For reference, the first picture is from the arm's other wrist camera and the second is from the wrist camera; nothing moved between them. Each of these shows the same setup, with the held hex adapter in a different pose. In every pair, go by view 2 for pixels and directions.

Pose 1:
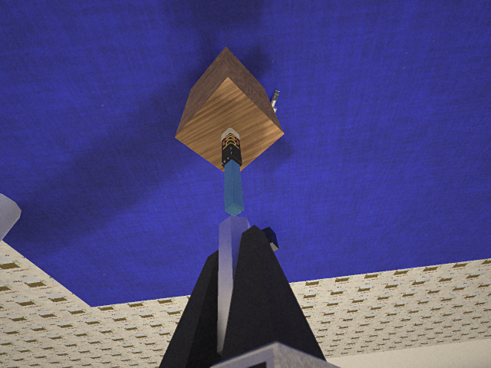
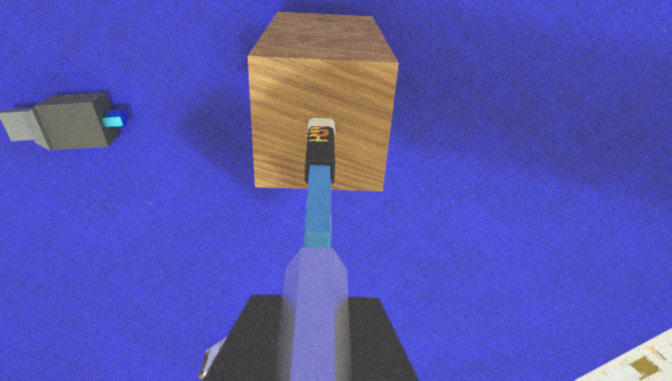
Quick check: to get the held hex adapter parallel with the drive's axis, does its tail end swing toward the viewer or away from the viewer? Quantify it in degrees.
0°
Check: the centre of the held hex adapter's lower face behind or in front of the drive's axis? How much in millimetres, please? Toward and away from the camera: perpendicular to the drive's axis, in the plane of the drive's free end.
0.0 mm
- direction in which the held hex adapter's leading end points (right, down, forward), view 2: [-0.02, -0.51, 0.86]
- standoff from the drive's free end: 7.9 mm

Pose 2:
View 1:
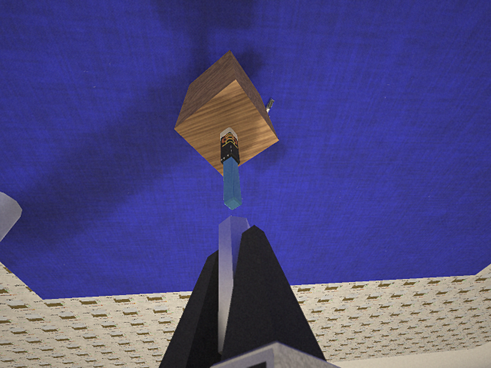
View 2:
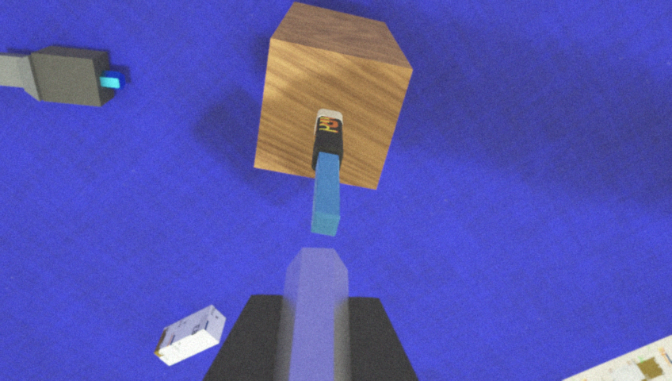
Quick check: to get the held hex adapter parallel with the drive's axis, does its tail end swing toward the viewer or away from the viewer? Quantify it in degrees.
0°
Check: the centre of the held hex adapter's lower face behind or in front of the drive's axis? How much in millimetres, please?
behind, 1.2 mm
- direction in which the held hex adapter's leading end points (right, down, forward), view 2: [0.00, -0.51, 0.86]
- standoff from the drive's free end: 14.1 mm
